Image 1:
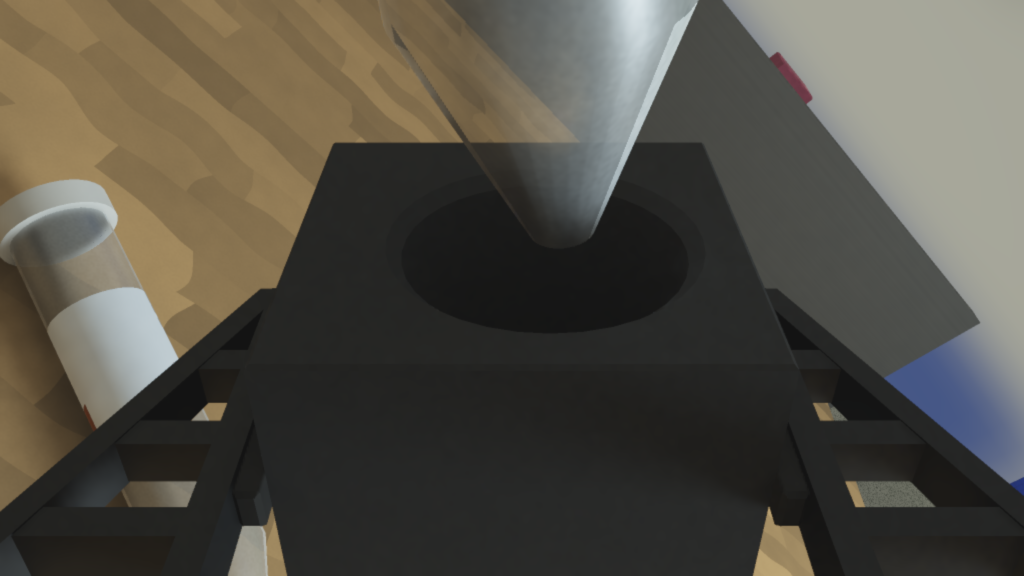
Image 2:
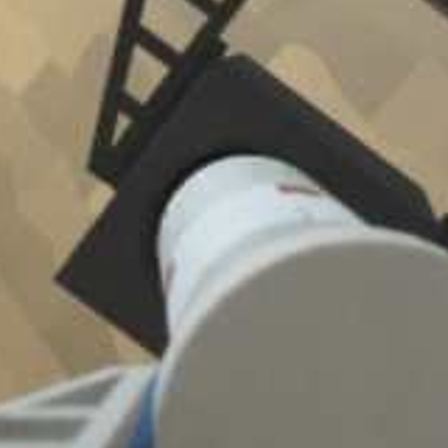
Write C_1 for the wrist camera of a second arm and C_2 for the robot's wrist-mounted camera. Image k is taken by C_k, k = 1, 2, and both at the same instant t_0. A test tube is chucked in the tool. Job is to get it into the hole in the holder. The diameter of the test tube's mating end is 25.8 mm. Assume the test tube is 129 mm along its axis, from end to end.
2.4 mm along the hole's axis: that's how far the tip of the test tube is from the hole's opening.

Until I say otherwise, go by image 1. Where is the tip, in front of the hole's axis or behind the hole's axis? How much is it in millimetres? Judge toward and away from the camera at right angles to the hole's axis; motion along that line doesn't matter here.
in front, 2 mm

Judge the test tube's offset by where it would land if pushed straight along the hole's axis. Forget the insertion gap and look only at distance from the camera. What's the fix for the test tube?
Move it away from the camera.

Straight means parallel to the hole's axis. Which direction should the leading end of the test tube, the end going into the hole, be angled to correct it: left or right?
left

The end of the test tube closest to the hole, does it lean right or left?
It leans right.

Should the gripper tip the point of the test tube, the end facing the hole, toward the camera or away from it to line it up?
Toward the camera

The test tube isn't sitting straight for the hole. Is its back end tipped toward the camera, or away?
Toward
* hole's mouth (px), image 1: (544, 238)
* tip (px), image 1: (562, 228)
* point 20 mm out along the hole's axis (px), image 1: (549, 43)
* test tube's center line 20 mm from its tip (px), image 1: (543, 33)
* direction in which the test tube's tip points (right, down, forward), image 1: [0.11, 0.77, 0.62]
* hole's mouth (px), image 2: (238, 240)
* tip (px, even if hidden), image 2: (237, 225)
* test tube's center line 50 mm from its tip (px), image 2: (265, 276)
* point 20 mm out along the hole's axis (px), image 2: (228, 259)
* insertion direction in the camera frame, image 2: [0.06, -0.20, 0.98]
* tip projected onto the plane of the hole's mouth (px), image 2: (238, 223)
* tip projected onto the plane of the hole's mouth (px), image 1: (561, 249)

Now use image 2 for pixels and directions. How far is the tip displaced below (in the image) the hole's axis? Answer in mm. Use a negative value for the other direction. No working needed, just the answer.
-3
